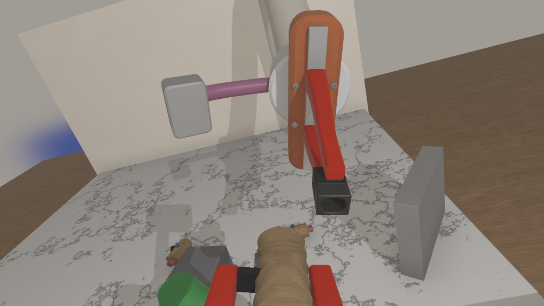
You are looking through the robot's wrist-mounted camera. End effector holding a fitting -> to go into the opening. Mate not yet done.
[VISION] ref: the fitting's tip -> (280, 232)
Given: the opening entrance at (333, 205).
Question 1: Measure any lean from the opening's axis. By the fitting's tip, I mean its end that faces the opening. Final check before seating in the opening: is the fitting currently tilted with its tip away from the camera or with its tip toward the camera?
It is tilted with its tip 8° away from the camera.

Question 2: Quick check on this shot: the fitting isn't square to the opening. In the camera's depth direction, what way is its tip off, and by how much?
Away from the camera, 8°

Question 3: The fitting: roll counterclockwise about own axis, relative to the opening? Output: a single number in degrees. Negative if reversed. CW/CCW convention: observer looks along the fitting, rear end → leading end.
-4

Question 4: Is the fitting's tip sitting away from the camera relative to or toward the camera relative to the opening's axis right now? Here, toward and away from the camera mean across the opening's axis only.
Away

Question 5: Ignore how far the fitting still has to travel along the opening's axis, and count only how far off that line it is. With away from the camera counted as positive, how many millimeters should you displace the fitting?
-13.0 mm

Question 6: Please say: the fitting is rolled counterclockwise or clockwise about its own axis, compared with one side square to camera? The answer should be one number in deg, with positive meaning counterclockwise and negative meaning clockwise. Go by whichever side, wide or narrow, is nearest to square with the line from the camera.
-5

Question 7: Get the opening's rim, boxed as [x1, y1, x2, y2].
[320, 198, 346, 212]

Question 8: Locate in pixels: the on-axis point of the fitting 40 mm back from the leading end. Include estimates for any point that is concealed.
(283, 300)

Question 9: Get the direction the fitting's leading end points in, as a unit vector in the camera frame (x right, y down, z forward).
[0.00, -0.41, 0.91]

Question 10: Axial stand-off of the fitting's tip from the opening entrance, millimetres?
1.8 mm

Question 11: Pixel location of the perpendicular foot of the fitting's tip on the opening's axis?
(334, 208)

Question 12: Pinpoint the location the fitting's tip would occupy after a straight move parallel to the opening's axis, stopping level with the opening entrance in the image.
(280, 229)
